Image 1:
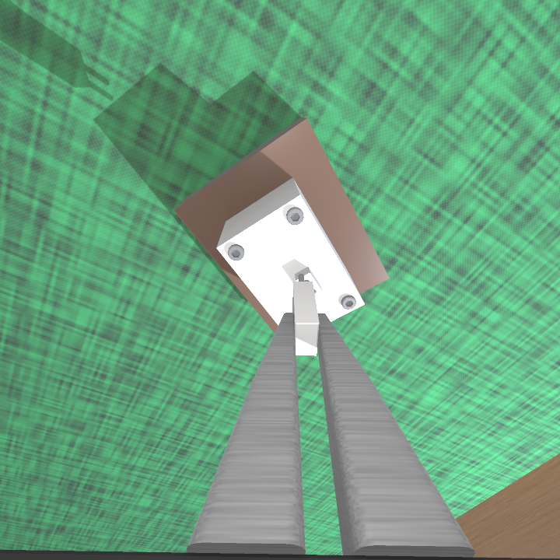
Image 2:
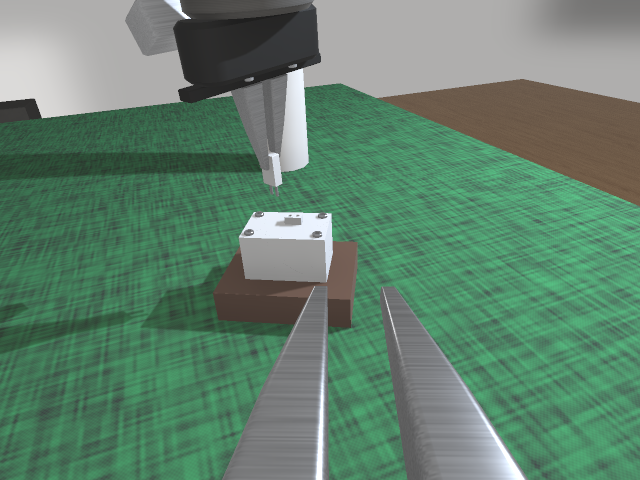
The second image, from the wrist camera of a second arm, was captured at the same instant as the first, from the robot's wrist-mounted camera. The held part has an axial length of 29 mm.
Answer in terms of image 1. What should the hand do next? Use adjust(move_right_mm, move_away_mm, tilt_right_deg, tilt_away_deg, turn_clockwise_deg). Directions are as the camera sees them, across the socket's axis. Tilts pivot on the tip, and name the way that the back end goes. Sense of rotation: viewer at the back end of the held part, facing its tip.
adjust(2.8, 11.5, 3, -1, -32)
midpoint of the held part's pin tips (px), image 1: [300, 282]
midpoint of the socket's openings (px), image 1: [309, 287]
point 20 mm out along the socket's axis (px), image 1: [317, 316]
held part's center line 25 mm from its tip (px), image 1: [305, 329]
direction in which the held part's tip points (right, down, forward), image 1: [0.01, -0.50, 0.86]
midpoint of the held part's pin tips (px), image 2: [274, 194]
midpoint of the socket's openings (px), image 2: [293, 215]
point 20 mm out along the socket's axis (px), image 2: [291, 188]
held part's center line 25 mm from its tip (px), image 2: [269, 159]
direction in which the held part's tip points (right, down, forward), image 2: [0.06, 0.83, 0.55]
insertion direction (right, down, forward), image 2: [0.05, 0.86, 0.50]
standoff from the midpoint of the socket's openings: 14.6 mm
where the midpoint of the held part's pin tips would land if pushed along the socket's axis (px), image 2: [276, 214]
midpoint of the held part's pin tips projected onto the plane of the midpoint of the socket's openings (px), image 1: [297, 263]
